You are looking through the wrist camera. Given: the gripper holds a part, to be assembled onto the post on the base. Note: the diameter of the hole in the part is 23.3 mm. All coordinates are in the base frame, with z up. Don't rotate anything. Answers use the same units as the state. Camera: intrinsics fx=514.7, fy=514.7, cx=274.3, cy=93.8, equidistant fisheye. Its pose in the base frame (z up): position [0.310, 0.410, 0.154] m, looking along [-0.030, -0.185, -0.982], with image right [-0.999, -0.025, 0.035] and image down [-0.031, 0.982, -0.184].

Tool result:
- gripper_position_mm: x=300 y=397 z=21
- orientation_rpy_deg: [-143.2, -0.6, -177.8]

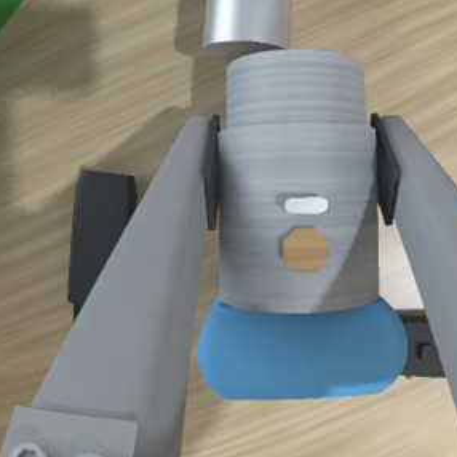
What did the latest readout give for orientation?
[-143.2, -0.6, -177.8]
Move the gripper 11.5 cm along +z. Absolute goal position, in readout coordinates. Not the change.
x=300 y=397 z=136
